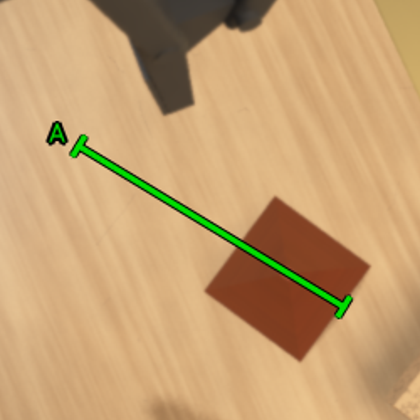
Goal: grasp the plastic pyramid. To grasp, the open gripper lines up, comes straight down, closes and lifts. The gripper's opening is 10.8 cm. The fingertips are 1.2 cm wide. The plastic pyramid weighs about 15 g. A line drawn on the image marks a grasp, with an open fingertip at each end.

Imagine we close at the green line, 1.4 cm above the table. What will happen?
It slips out of the fingers as they lift.
